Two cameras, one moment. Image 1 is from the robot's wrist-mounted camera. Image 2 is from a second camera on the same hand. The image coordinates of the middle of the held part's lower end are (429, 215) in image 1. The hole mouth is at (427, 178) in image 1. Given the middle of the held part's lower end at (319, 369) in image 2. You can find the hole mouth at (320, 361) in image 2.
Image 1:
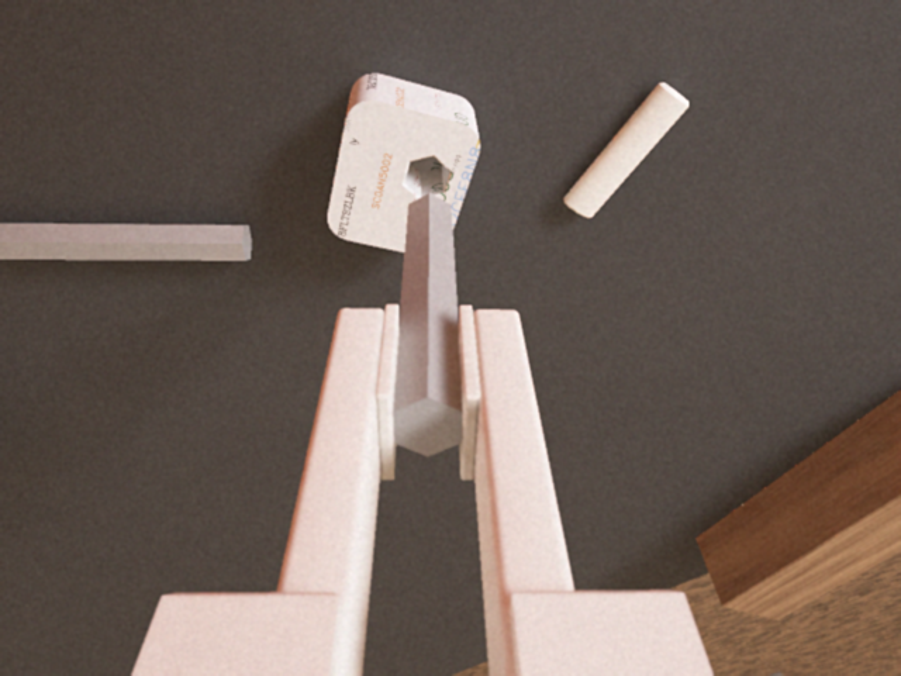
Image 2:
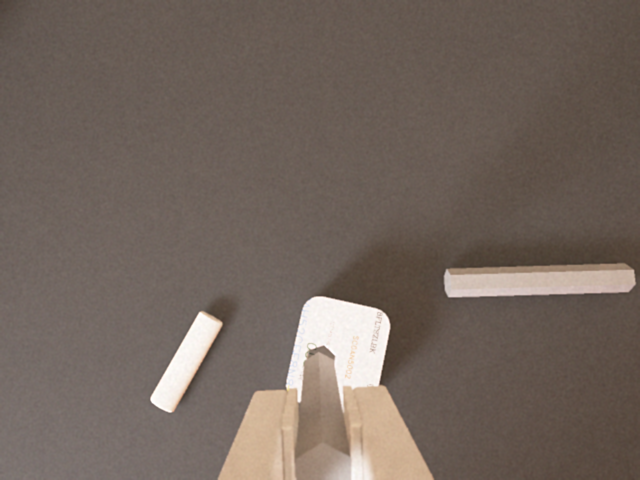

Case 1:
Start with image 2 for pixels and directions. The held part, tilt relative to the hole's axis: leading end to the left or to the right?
left

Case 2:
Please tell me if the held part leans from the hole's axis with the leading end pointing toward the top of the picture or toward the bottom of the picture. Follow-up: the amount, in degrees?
up, 6°

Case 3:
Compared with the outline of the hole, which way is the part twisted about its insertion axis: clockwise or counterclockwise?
It's twisted counterclockwise.

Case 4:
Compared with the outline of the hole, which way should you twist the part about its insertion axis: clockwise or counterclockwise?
Twist it clockwise.
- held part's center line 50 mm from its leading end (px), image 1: (428, 312)
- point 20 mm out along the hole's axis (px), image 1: (428, 211)
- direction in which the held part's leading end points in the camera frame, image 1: [-0.02, -0.57, 0.82]
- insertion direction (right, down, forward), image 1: [-0.05, -0.66, 0.75]
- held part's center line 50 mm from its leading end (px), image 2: (321, 413)
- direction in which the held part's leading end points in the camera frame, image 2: [-0.01, 0.02, 1.00]
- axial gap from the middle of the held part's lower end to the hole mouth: 22.8 mm
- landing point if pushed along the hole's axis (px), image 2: (320, 361)
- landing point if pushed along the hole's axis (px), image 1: (427, 177)

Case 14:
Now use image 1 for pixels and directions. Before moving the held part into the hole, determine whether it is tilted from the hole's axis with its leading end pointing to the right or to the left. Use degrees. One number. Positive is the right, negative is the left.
1

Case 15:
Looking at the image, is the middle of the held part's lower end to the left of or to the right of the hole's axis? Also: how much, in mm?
right, 0.1 mm
